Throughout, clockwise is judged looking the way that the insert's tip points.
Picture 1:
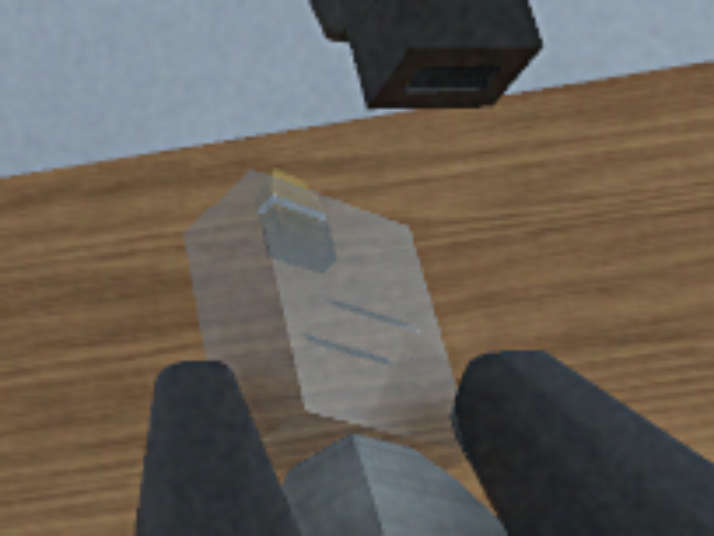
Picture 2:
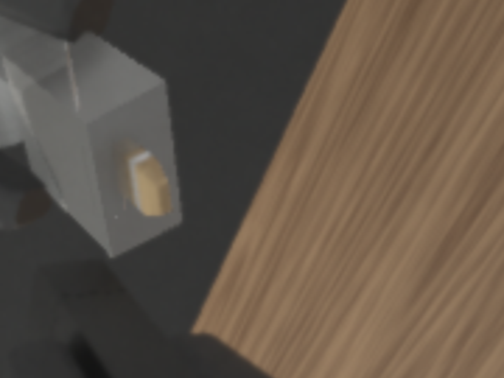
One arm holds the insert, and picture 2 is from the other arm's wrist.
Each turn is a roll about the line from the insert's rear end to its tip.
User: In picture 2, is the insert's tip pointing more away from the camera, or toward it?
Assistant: Toward
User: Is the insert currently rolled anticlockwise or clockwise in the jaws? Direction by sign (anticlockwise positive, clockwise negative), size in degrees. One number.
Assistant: -29
